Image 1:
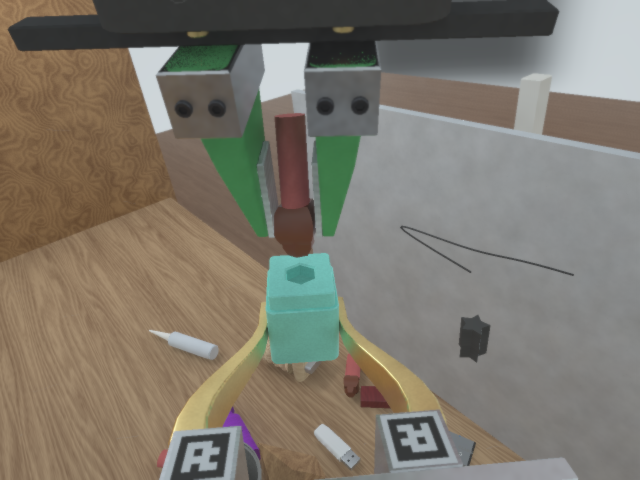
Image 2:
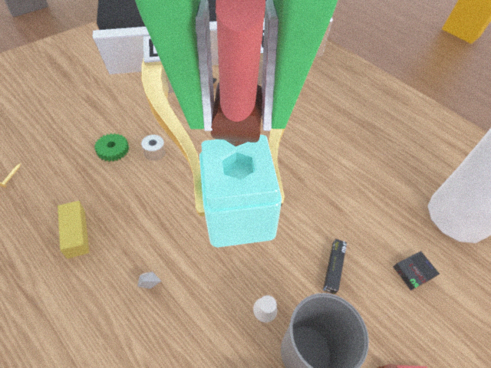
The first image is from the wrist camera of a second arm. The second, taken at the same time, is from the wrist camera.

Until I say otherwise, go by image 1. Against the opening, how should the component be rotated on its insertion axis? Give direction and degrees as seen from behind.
Anticlockwise 12°
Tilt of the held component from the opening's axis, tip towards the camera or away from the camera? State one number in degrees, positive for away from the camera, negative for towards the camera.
-12
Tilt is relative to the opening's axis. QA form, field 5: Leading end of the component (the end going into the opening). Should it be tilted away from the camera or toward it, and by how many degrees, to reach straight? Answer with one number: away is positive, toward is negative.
12°
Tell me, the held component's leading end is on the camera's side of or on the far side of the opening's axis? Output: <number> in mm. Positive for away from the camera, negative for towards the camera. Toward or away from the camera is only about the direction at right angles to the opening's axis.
-3.0
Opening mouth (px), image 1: (300, 273)
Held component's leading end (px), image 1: (299, 253)
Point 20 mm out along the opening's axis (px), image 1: (297, 229)
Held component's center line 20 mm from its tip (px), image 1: (295, 200)
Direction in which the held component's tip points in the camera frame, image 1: [0.04, 0.94, 0.34]
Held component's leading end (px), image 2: (236, 135)
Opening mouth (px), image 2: (238, 164)
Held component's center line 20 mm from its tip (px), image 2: (238, 96)
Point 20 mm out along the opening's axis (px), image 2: (237, 123)
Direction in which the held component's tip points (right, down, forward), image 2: [-0.04, 0.41, 0.91]
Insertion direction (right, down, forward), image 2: [0.00, 0.58, 0.82]
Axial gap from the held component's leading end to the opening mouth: 11.4 mm
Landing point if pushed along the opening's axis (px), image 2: (237, 157)
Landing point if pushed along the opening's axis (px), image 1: (300, 277)
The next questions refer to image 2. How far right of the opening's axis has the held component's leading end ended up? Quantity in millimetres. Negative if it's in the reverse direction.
-0.3
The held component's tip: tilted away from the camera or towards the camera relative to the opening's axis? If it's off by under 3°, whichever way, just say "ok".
Away
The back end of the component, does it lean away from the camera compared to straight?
No
